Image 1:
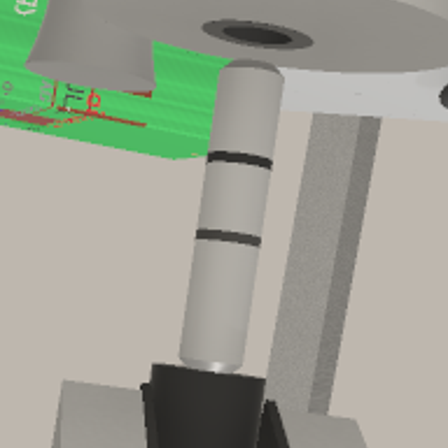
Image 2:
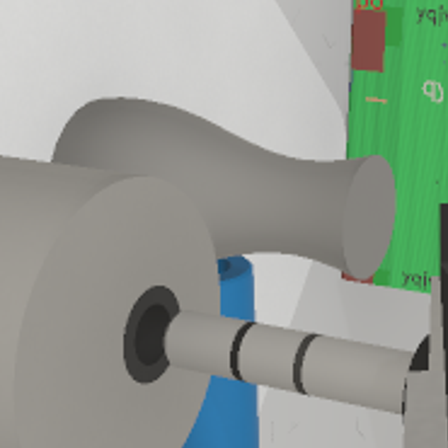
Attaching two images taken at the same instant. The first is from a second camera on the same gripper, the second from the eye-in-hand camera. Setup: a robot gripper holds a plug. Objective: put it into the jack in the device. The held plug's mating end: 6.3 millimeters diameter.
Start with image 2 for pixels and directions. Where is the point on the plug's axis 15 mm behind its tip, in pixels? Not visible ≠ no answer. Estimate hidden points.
[296, 361]
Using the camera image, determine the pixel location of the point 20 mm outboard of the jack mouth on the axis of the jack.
[317, 366]
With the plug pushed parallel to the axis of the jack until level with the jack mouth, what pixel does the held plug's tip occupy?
[153, 332]
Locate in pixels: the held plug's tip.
[175, 337]
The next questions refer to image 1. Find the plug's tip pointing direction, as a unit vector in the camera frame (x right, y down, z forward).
[0.14, -0.99, -0.05]
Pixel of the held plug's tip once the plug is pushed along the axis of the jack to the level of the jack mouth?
[258, 35]
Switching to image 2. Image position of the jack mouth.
[152, 334]
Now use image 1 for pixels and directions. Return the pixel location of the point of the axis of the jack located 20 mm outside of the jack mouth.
[221, 240]
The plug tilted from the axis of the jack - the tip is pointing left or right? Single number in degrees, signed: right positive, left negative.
-2
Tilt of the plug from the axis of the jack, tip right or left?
Left
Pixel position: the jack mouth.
[257, 35]
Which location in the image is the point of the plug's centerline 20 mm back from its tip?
[223, 269]
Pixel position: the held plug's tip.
[253, 65]
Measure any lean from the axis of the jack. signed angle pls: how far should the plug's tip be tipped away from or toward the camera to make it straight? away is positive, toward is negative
-2°
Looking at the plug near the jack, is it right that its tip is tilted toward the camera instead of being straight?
No
